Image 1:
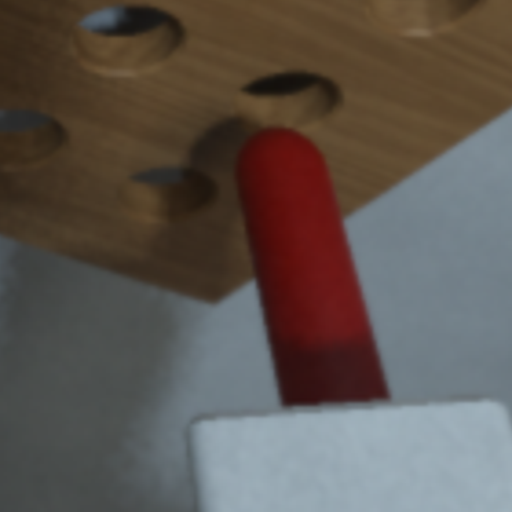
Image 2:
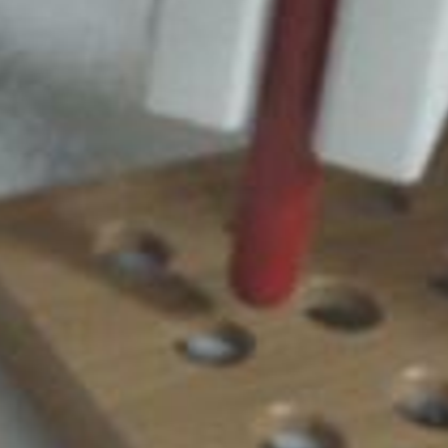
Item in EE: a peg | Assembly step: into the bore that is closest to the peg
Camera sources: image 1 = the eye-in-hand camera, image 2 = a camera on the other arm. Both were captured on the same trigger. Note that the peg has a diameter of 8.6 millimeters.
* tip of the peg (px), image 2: (257, 302)
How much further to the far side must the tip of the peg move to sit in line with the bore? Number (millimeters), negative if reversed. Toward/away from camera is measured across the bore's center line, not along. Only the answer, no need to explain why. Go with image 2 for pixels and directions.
-1.8
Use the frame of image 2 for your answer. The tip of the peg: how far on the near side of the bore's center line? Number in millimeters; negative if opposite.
-1.8
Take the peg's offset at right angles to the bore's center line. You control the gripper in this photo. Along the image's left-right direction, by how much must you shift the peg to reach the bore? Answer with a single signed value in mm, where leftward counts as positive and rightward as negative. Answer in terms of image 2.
+4.8 mm
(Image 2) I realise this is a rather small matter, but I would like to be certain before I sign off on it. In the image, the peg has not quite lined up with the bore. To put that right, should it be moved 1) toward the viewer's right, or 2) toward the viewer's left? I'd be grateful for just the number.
2
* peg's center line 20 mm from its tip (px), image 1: (328, 372)
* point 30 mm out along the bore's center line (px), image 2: (248, 134)
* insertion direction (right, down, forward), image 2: [-0.10, 0.89, 0.44]
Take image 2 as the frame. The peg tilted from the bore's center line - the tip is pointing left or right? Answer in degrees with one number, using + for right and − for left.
0.7
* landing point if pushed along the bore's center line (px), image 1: (259, 81)
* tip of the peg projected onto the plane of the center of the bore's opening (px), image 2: (250, 336)
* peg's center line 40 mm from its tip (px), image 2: (308, 21)
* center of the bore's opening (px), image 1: (286, 105)
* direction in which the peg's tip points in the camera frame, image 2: [-0.09, 0.89, 0.44]
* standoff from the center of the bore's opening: 5.3 mm
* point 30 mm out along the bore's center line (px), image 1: (377, 460)
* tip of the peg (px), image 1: (271, 133)
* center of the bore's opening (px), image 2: (210, 337)
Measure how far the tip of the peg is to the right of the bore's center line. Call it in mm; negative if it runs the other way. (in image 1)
-2.1
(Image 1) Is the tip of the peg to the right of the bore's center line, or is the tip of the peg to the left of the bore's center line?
left
